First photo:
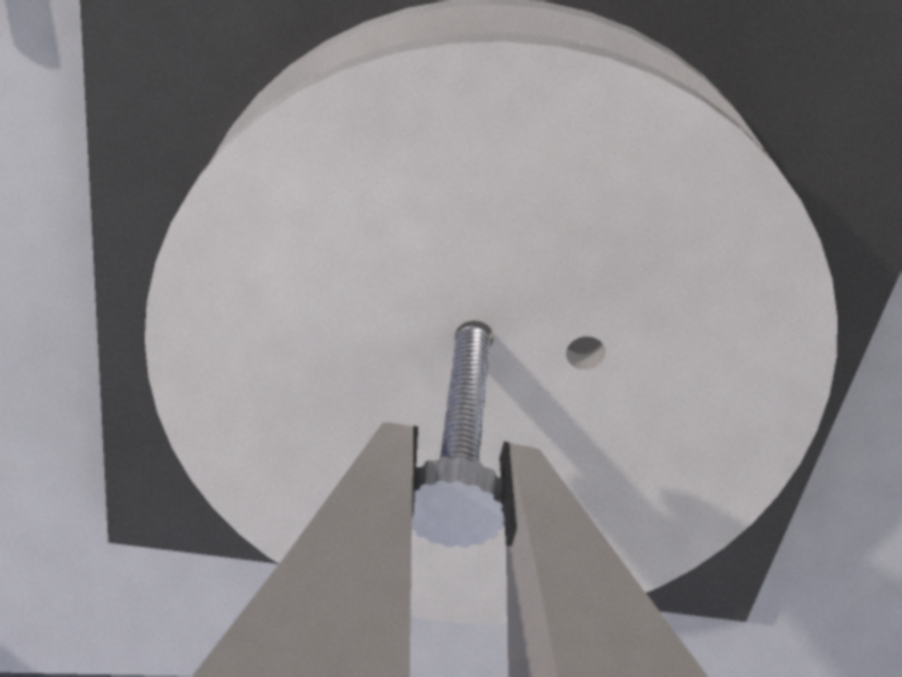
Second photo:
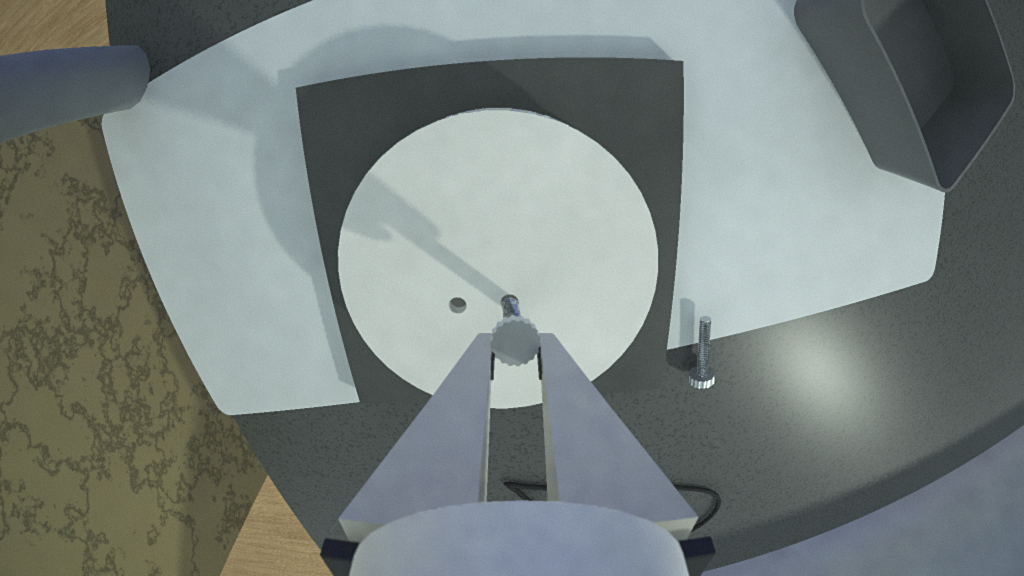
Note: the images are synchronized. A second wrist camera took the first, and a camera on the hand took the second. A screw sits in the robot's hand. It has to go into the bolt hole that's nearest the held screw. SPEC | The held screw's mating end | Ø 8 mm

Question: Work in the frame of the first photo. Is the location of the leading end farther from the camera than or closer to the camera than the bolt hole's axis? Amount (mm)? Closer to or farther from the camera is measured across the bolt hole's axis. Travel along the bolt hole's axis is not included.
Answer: 1 mm closer
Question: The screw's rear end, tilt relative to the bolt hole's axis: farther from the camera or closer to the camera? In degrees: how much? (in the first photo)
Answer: 9° farther
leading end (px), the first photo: (472, 339)
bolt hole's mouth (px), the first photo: (474, 337)
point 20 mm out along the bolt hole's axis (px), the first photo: (473, 387)
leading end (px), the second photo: (510, 305)
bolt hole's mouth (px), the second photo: (509, 302)
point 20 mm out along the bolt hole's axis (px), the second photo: (509, 322)
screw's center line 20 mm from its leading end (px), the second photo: (512, 318)
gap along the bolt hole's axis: 2 mm
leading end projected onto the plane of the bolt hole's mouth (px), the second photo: (510, 303)
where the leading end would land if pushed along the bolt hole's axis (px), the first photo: (472, 335)
